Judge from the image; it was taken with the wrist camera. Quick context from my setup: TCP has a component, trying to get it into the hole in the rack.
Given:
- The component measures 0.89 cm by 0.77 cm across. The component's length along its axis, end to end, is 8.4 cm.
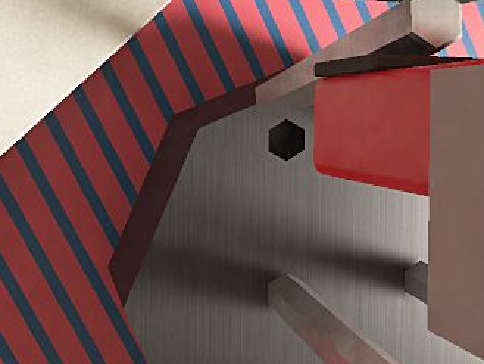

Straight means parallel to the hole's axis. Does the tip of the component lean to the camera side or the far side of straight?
It leans to the far side, by 3.4°.

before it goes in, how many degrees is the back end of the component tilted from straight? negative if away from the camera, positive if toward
+3.4°

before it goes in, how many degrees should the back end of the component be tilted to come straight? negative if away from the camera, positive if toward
-3.4°

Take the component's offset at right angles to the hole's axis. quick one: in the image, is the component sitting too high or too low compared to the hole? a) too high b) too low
a

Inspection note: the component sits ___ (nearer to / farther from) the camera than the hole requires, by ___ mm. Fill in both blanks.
Nearer to, 7 mm

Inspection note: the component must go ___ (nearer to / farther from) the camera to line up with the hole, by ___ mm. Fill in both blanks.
Farther from, 7 mm

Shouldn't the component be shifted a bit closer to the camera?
No

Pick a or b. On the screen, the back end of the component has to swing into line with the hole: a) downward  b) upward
a

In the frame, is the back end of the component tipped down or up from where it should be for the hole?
up

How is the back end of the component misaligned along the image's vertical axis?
Tilted up
